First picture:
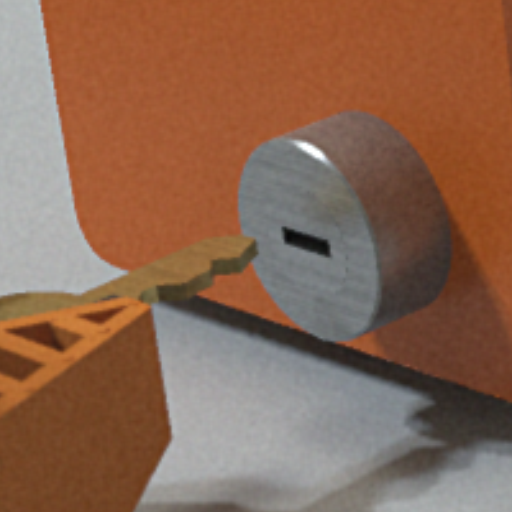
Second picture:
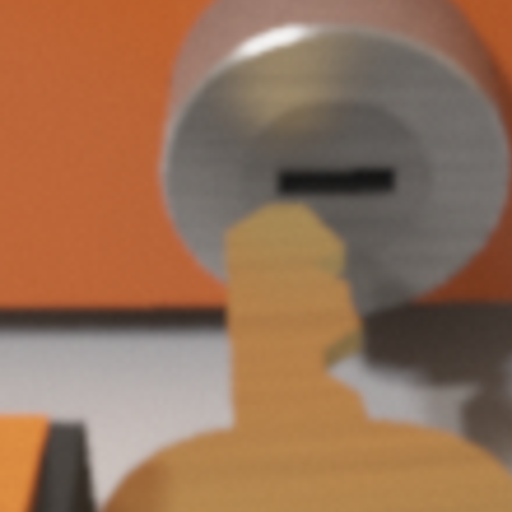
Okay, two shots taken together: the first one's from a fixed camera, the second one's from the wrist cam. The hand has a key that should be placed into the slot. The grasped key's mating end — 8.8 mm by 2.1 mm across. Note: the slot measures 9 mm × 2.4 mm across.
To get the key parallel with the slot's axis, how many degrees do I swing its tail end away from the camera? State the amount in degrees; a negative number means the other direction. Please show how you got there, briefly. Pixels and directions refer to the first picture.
If it were straight, the key would be seen about 56° from end-on
It's seen about 54° from end-on
Its tail end leans 56 - 54 = 2° toward the camera, so its tip points away from the camera
Answer: 2
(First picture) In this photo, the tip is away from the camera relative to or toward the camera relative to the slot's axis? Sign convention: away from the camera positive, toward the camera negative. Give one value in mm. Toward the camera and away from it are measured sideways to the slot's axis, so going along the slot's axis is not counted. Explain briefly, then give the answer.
The first picture: tip at (249, 244), slot at (306, 242)
The second picture: tip at (285, 217), slot at (335, 181)
Let g be the gap along the axis, d the offset away from the first picture's camera, and s the offset downward in the first picture
s ≈ -2.4 mm
In the first picture it looks 6.5 mm out along the axis: 0.82 g + 0.57 d = 6.5
In the second picture it looks -3.8 mm across the axis (right is positive): -0.91 d + 0.41 s = -3.8
Solving: g = 5.8 mm, d = 3.1 mm
Answer: 3.1
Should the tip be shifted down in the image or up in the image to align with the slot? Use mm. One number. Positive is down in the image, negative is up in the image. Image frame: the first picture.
2.4
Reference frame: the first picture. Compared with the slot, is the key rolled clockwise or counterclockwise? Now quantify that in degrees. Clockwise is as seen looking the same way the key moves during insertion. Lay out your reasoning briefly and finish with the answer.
Across its tip, its midline runs from (248, 236) to (251, 252)
Matched to the slot, that would run from (248, 236) to (251, 252)
So it's rolled about 0°
Answer: 0°
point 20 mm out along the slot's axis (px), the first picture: (178, 295)
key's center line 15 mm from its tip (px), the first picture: (157, 286)
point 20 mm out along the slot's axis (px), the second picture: (342, 348)
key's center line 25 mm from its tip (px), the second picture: (305, 452)
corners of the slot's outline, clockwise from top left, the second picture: (276, 169), (394, 167), (394, 193), (277, 195)
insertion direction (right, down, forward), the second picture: [-0.04, -0.48, 0.87]
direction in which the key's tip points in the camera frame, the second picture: [-0.09, -0.49, 0.87]
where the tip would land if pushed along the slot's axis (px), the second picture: (285, 173)
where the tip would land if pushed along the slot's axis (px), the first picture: (285, 229)
